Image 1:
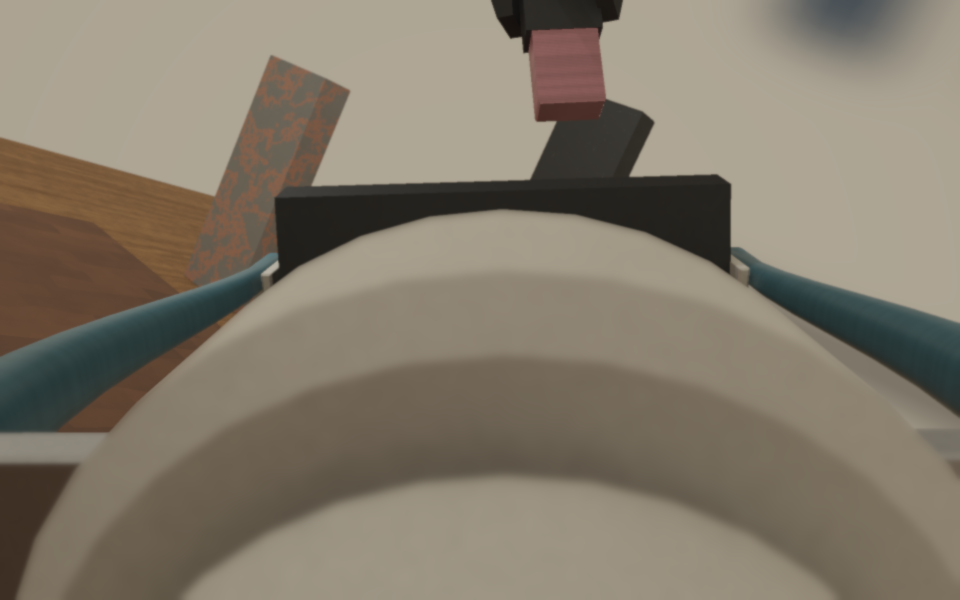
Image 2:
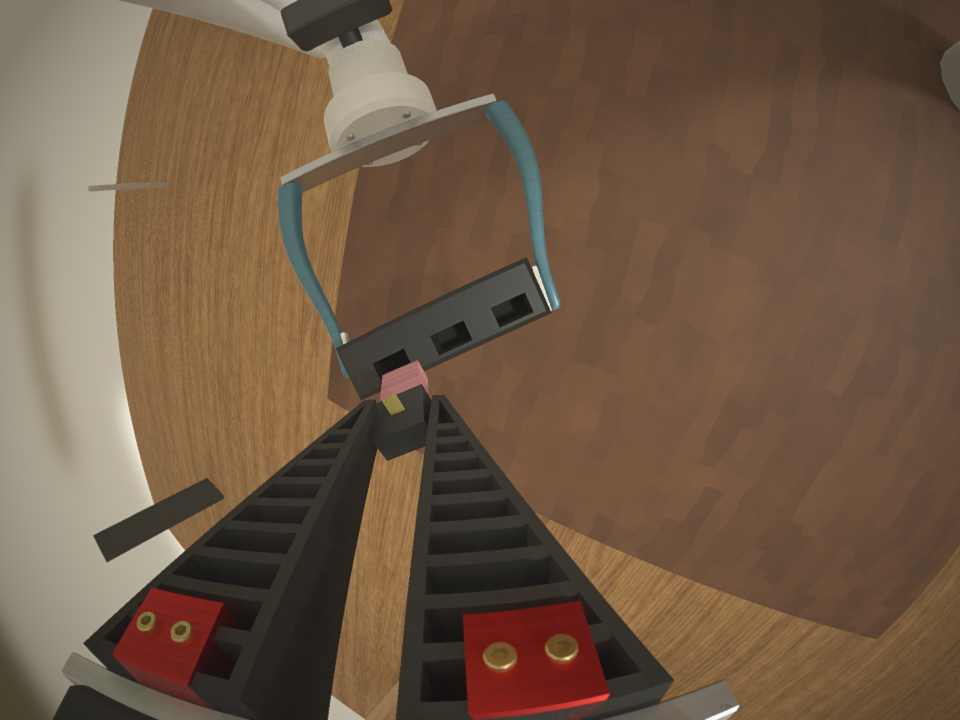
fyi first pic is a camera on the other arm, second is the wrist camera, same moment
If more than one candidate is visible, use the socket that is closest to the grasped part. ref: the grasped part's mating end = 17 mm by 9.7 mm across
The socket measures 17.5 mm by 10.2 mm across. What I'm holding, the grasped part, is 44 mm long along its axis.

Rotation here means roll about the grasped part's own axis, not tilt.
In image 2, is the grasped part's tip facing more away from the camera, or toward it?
away
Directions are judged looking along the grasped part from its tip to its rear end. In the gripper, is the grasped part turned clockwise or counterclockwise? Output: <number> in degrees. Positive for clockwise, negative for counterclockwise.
19
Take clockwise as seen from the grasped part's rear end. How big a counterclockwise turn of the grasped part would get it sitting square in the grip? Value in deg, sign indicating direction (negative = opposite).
-19
